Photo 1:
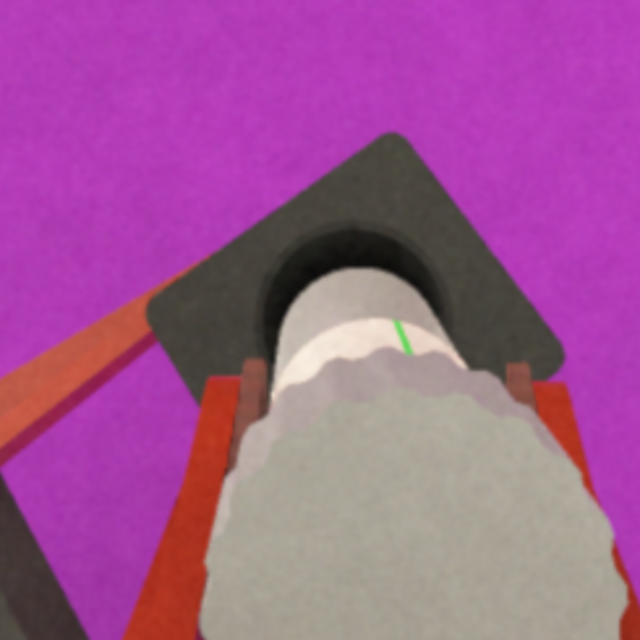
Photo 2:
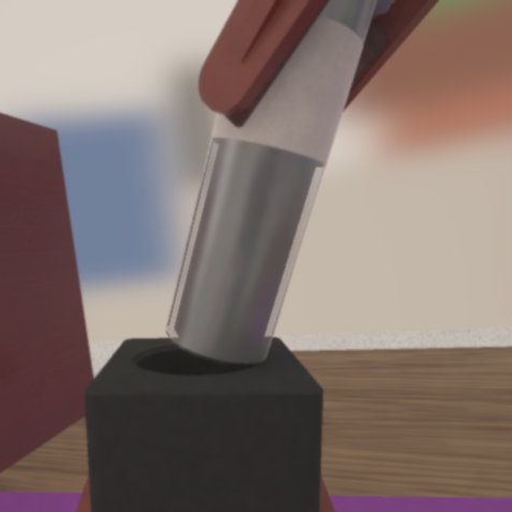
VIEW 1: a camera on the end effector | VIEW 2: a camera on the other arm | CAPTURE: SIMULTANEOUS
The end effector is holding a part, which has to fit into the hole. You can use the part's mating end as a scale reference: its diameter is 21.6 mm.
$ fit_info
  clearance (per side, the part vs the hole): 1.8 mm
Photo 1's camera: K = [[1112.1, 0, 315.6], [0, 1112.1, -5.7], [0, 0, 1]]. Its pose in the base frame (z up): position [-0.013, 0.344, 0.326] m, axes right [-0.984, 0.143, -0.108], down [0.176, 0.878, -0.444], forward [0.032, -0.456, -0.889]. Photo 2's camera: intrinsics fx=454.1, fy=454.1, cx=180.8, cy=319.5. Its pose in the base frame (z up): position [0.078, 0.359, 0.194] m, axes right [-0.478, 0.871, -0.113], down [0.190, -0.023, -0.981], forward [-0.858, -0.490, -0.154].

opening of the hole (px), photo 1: x=353, y=320
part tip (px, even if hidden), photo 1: x=359, y=350
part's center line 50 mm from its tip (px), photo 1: x=384, y=467
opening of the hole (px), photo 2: x=196, y=357
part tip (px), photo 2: x=214, y=345
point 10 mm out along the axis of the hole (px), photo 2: x=195, y=310
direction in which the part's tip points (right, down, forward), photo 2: [-0.23, 0.93, 0.27]
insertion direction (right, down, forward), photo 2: [0.02, 0.99, 0.16]
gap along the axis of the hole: 2.8 mm
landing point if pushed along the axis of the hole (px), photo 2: x=215, y=358
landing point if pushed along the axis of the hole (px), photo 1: x=360, y=351
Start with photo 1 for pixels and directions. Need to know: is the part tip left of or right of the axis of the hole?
right
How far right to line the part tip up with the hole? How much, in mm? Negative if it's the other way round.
-0.9
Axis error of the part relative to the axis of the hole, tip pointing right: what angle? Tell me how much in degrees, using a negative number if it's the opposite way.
-3
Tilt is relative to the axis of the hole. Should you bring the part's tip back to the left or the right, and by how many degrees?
The right, 3°
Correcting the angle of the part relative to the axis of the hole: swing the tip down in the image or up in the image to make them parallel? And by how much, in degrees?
down, 16°
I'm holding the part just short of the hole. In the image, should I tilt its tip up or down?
Down
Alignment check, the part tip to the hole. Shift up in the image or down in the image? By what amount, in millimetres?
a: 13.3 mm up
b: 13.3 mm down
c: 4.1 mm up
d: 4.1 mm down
c
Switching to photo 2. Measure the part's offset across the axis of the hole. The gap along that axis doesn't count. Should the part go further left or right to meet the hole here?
left
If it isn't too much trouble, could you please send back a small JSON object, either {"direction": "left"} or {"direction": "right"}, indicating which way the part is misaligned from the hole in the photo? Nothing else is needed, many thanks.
{"direction": "right"}
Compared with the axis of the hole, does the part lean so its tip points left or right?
left
